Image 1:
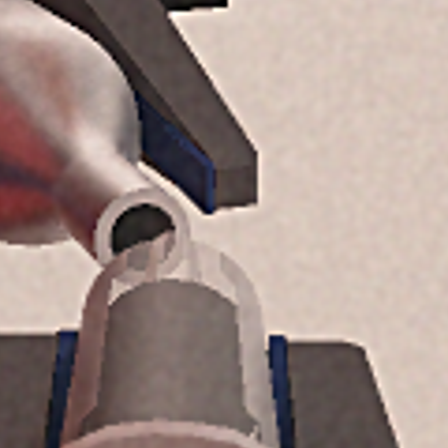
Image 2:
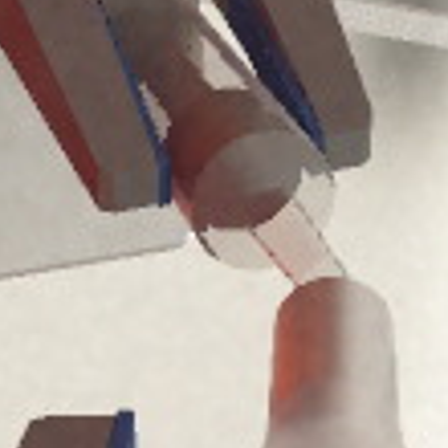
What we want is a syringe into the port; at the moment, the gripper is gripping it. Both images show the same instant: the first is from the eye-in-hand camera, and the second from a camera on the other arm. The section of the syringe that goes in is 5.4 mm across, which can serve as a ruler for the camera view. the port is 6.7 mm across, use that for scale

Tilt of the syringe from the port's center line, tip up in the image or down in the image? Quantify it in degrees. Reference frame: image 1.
Up, 1°

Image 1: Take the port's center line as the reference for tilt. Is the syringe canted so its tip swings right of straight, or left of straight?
Right

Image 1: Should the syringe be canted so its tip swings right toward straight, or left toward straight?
Left

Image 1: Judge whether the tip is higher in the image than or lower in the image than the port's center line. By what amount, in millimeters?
Higher, 2 mm

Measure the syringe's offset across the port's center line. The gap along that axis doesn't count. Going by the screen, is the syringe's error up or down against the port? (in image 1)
The error is up on the screen.
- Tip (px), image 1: (173, 254)
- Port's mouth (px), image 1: (142, 237)
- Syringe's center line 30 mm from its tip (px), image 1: (171, 388)
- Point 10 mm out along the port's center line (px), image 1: (176, 268)
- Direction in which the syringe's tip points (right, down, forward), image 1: [0.03, -0.21, 0.98]
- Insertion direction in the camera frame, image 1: [-0.30, -0.19, 0.94]
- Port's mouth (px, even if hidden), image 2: (333, 330)
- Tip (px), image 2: (324, 283)
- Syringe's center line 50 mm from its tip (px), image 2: (175, 82)
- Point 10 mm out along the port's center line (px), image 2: (333, 272)
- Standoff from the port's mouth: 12 mm
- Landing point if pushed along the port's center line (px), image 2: (323, 351)
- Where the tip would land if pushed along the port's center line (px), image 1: (134, 219)

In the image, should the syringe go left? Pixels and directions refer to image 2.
No
